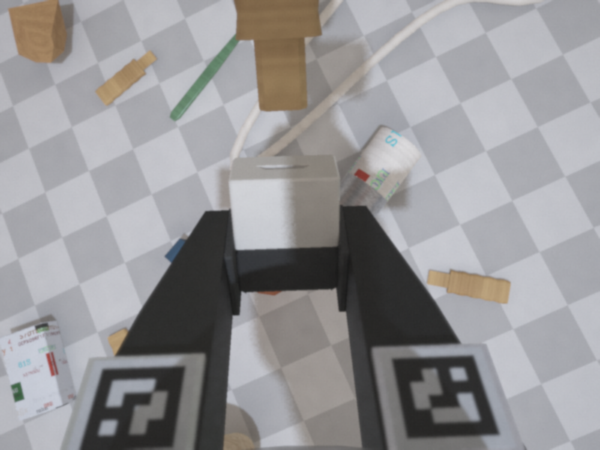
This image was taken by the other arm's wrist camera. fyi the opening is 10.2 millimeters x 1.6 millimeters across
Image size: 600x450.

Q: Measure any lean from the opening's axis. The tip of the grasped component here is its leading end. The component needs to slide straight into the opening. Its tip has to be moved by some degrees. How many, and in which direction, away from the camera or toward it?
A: 3 degrees, away from the camera.
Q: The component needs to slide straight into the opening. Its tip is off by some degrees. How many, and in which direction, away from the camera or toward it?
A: 3 degrees, toward the camera.
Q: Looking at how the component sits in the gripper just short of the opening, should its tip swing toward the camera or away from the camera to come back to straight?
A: Its tip should swing 3° away from the camera.
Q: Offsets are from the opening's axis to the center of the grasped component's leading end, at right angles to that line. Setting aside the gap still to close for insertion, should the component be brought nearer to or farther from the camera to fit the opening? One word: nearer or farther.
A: nearer
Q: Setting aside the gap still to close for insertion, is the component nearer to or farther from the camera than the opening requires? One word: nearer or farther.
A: farther
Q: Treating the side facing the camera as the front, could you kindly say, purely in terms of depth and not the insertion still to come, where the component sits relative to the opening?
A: Behind it
